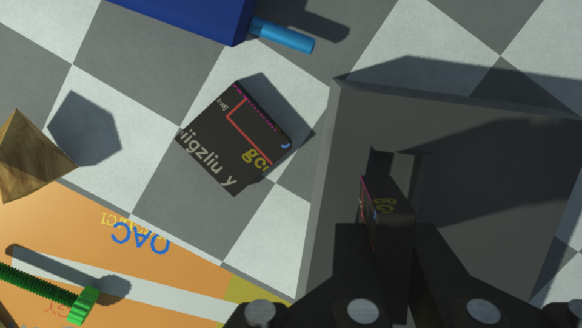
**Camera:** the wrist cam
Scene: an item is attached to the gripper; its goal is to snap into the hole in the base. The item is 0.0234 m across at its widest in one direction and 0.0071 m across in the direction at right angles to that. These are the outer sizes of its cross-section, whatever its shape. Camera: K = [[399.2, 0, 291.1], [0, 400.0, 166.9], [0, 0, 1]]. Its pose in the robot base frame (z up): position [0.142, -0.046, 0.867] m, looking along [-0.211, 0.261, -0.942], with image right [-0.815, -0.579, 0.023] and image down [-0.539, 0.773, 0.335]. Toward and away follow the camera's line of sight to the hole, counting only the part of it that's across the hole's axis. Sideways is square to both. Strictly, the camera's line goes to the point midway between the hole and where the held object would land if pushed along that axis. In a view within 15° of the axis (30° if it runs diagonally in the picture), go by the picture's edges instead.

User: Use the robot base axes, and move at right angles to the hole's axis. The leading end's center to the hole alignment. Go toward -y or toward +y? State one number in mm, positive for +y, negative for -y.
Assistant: -3.1
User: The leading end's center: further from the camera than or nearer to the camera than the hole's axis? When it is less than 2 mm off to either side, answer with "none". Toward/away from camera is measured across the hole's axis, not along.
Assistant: Nearer
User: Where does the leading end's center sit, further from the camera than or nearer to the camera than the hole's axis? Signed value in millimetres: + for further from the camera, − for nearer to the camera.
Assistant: -3.7
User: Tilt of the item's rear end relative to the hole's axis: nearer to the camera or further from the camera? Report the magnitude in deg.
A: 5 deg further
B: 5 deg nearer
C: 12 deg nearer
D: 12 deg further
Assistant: B
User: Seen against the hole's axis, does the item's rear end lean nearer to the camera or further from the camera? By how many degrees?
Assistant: Nearer, 5 deg
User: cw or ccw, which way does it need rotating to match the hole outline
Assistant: cw
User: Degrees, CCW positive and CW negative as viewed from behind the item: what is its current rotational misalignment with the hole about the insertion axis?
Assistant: 8°
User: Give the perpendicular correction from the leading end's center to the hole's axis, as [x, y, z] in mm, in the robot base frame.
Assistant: [-5.6, -3.1, 0.0]
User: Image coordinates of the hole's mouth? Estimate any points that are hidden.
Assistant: (388,206)
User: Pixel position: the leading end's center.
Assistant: (372,220)
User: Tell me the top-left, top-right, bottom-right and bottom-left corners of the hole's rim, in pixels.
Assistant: (376,152), (425,158), (399,256), (355,251)
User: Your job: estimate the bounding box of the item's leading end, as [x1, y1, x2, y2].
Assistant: [356, 174, 390, 263]
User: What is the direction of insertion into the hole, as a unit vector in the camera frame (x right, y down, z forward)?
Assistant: [-0.02, -0.33, 0.94]
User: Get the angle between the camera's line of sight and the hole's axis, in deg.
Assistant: 29 deg
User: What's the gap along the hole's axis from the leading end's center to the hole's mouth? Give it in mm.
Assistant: 9.3 mm
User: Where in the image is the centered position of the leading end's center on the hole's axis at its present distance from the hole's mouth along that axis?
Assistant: (398,222)
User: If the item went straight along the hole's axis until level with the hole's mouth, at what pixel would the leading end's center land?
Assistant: (365,204)
